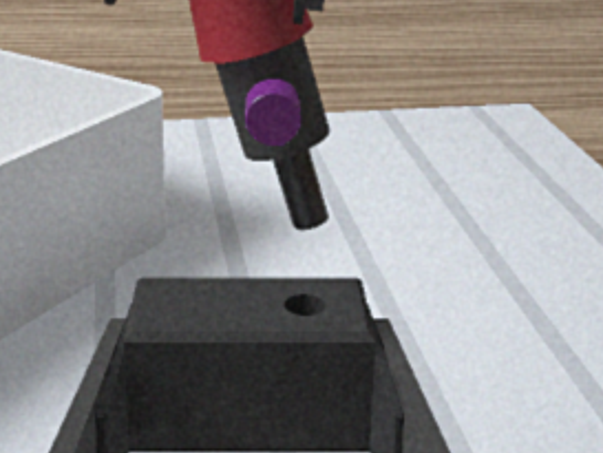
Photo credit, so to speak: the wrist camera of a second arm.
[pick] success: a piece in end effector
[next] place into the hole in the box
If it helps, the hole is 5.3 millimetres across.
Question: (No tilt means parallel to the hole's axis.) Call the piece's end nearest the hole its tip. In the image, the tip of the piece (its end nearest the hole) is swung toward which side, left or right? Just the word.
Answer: right
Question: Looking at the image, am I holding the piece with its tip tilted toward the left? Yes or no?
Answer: No
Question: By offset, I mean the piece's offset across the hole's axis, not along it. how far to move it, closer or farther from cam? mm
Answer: closer, 1 mm
